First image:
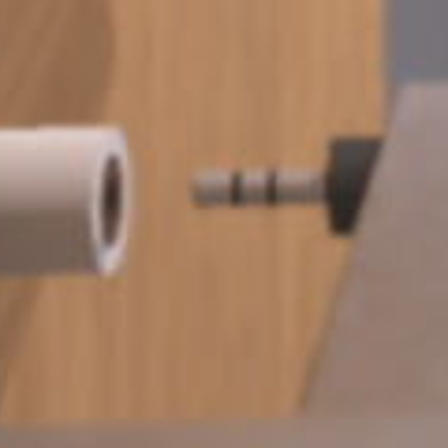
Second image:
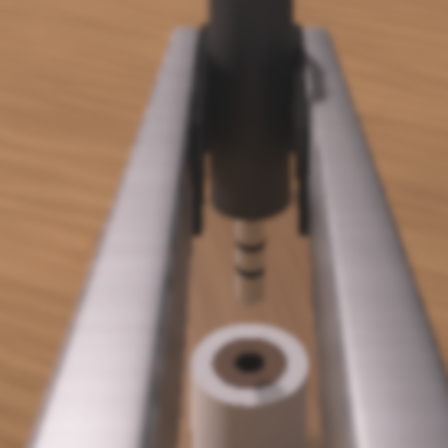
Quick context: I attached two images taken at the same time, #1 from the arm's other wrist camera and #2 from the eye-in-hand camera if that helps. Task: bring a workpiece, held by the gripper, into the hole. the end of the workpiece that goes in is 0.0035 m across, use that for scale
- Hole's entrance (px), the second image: [249, 362]
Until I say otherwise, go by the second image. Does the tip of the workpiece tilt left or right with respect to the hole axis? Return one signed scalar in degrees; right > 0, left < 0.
0.0
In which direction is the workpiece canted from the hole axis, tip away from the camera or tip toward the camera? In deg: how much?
0.0 degrees
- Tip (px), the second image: [250, 299]
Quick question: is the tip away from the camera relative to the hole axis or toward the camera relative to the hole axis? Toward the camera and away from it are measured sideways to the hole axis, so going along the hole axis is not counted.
Away
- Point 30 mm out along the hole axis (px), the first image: [415, 192]
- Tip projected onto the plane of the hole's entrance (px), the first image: [116, 192]
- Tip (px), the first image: [192, 190]
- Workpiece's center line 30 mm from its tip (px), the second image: [251, 74]
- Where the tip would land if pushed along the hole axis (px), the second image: [250, 352]
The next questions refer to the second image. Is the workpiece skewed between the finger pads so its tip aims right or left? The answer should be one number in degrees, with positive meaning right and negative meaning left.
0.0
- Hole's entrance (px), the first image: [111, 200]
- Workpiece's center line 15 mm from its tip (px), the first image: [341, 186]
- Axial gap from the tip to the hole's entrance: 7.6 mm
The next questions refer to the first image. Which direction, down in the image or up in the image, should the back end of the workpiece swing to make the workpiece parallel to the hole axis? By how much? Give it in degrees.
0.0 degrees
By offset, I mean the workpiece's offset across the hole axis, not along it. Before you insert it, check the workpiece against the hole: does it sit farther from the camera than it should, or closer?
Farther
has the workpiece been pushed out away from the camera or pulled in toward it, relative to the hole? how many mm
pushed out away from the camera, 1.6 mm
